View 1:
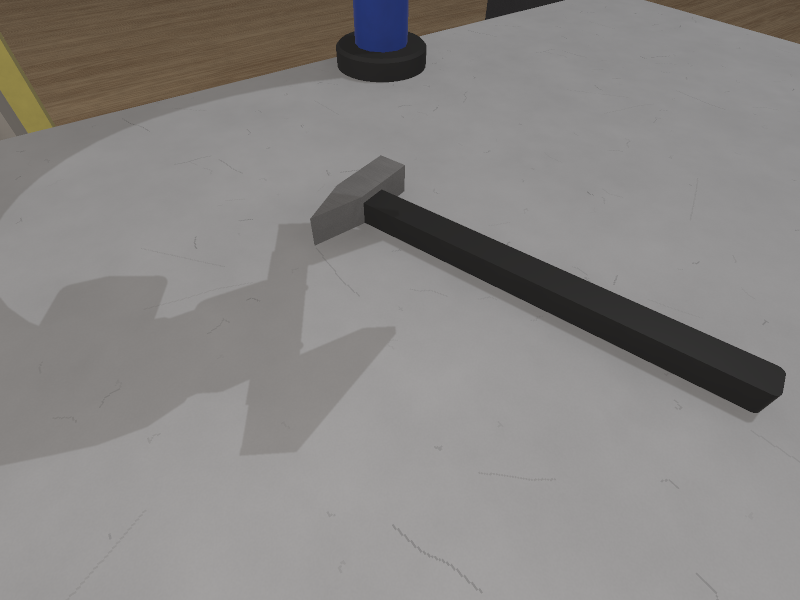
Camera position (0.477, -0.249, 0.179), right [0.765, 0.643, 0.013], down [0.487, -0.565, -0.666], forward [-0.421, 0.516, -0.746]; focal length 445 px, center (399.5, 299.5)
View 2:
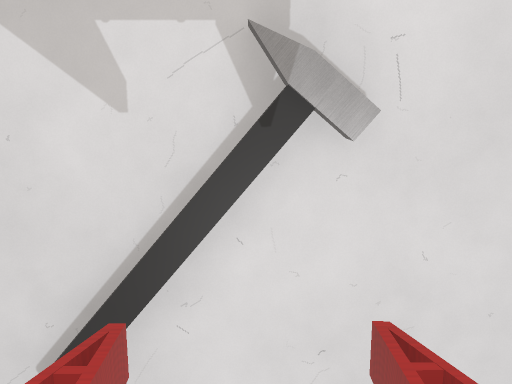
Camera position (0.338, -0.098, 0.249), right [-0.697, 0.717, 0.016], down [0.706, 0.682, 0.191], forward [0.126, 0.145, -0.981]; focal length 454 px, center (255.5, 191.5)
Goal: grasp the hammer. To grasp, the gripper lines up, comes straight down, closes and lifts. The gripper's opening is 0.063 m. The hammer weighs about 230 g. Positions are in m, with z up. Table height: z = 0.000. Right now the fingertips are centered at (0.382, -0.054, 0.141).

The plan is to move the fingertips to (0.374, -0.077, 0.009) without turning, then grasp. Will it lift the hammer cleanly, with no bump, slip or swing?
Yes.
